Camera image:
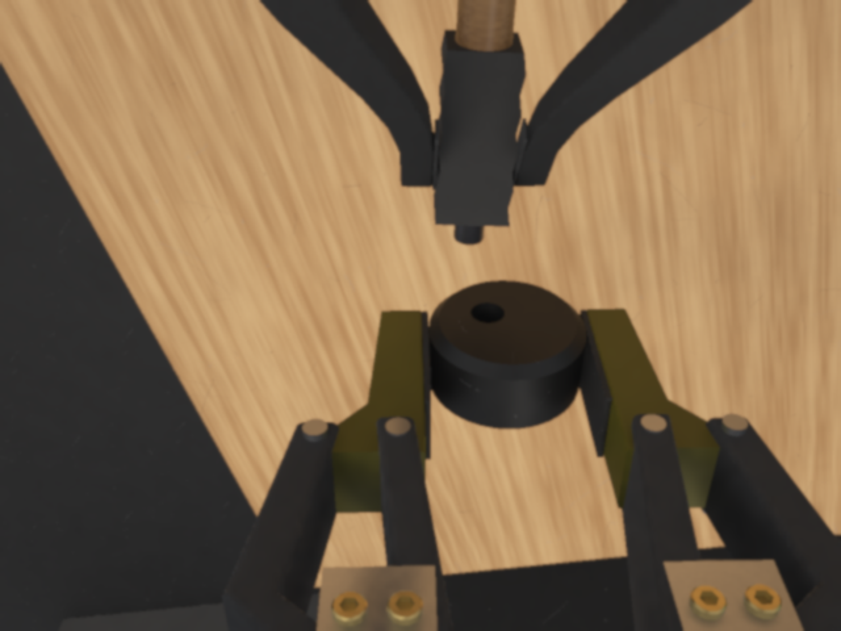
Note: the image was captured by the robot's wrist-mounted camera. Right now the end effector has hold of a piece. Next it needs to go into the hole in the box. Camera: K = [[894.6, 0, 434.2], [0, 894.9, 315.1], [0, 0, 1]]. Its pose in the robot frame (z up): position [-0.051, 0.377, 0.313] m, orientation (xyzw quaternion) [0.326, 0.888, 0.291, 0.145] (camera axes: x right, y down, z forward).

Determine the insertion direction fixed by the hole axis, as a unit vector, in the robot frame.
[0.67, 0.74, 0.01]
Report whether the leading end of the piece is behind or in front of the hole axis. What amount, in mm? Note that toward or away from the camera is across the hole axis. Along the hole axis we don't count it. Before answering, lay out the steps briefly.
Tip at [468, 237], hole at [487, 312]
Gap along the axis ≈ 15.6 mm
Pushed straight in, it lands at [466, 297]
Its miss has a component of 14.6 px away from the viewer
Scale that way ≈ 2.72 px/mm
Offset = 14.6 / 2.72 = 5.4 mm
=> 5.4 mm behind
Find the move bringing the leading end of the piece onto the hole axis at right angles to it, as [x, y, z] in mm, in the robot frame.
[-3.6, 3.2, 5.4]
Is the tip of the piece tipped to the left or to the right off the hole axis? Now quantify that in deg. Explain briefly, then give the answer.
Tip at [468, 237]
30 mm back along its center line: [479, 102]
If it were straight, that would be at [473, 104]
The difference has a component of 5.3 px to the right
At about 5.23 px/mm, that's 5.3 / 5.23 = 1.0 mm
Its back end leans asin(1.0 / 30) = 2° that way, so its tip points to the left
=> 2 degrees left
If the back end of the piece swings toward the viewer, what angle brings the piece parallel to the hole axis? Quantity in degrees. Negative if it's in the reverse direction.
2
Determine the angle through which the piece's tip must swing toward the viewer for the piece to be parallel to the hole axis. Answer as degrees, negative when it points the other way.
-2
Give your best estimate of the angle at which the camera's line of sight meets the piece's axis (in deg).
59
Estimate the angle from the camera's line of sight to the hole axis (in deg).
53
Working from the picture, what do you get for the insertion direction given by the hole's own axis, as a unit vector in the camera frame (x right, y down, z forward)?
[-0.01, 0.79, 0.61]
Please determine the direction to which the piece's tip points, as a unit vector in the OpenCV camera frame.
[-0.04, 0.81, 0.59]
